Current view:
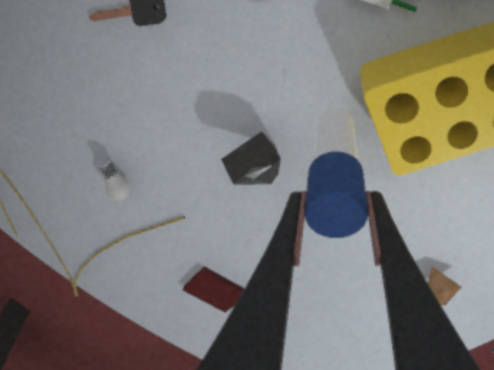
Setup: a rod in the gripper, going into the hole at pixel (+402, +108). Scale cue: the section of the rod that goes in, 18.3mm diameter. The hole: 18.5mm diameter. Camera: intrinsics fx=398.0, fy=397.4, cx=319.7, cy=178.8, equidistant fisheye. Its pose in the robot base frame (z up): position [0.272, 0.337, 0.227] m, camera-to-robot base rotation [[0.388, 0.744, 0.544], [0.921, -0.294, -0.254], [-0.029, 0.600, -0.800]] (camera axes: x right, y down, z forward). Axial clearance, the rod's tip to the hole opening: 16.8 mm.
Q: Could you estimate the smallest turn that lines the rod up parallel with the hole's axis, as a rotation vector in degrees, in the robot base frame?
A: [1, 2, 0]

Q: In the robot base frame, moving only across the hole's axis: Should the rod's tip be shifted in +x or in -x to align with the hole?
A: +x

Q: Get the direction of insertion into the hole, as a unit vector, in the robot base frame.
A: [0.00, 0.00, -1.00]

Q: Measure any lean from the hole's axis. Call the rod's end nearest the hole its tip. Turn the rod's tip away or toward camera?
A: toward

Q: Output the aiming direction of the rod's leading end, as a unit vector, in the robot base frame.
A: [0.03, -0.02, -1.00]

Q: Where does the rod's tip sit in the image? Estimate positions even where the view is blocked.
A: (334, 122)

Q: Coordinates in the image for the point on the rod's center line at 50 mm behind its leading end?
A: (335, 181)

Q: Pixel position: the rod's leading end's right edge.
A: (349, 120)

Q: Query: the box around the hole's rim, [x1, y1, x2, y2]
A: [384, 92, 418, 123]

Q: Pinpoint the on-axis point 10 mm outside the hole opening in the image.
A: (404, 117)

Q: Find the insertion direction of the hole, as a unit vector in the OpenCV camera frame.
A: [0.03, -0.60, 0.80]

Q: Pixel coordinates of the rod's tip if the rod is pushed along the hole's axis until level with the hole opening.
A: (334, 107)
